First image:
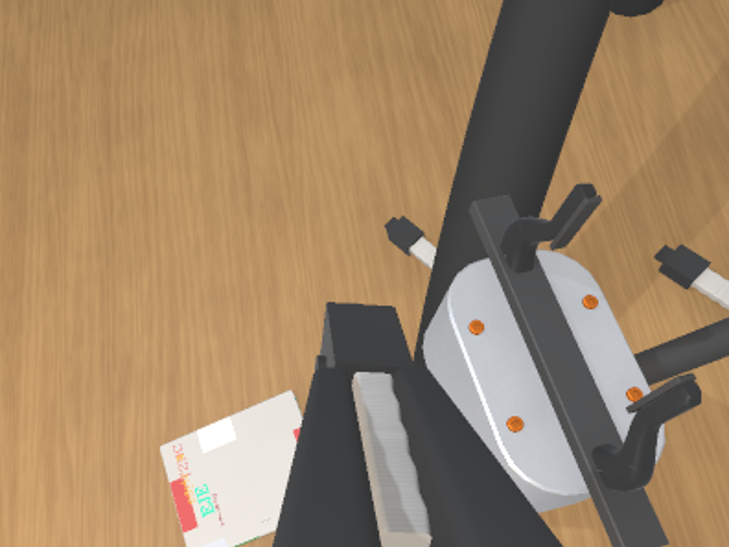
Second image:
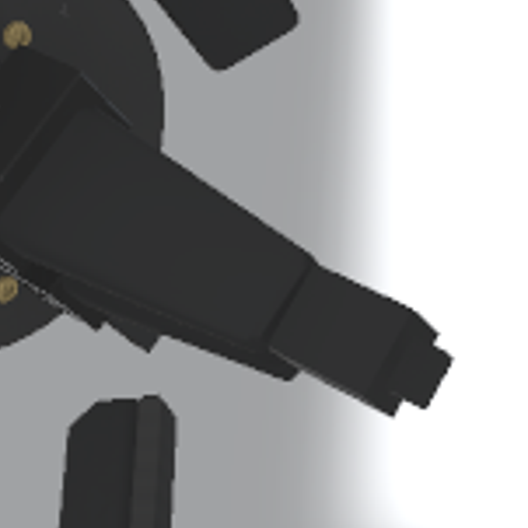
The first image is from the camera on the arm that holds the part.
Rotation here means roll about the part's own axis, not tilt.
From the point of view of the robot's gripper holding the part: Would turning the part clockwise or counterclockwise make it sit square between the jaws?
counterclockwise
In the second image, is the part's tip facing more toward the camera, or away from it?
toward
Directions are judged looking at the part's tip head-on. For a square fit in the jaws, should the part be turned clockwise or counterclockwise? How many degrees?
5° clockwise
